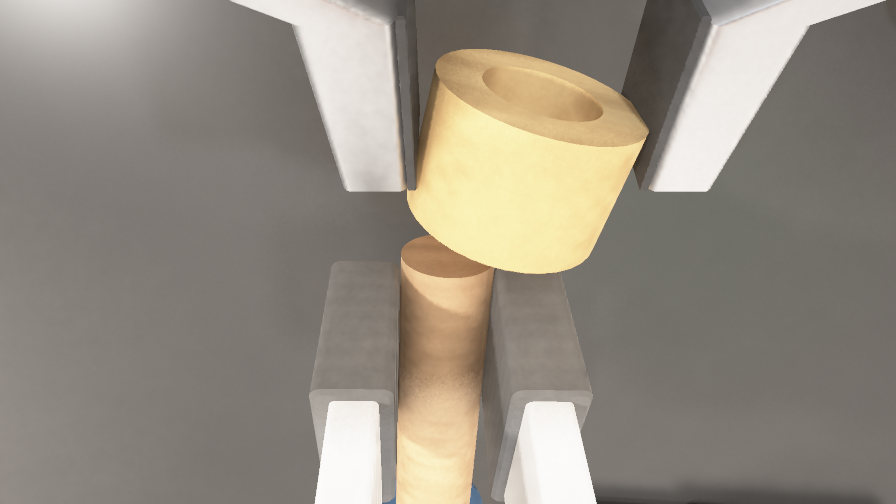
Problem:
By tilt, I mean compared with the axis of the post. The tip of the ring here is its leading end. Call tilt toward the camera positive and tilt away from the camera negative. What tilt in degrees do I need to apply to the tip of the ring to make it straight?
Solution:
+8°
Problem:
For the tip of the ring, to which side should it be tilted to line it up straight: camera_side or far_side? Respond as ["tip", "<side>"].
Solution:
["tip", "camera_side"]
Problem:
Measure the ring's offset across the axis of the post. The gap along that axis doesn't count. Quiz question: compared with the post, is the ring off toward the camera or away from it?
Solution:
Toward it
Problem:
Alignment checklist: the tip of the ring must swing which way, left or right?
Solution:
right
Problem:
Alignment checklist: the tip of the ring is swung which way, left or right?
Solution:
left
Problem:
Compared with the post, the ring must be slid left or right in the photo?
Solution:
Left
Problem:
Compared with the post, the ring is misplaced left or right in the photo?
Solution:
Right
